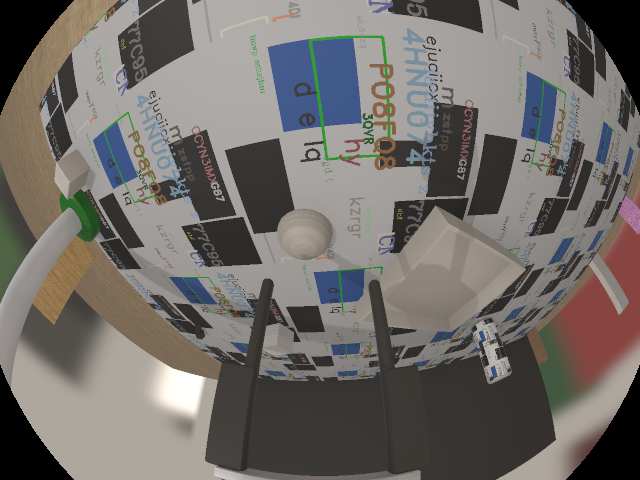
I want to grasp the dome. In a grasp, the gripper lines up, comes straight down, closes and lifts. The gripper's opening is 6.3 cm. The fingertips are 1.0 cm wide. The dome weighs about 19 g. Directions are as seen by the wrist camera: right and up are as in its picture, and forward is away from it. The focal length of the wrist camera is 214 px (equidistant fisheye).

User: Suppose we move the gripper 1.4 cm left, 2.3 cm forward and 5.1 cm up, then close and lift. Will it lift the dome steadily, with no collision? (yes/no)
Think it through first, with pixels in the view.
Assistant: Open fingertips: [262, 211] and [344, 211]
Their height above the table: 1.4 cm
Way in: clear.
Between the pads: nothing. They close 0.6 cm to the side of it.
Answer: no
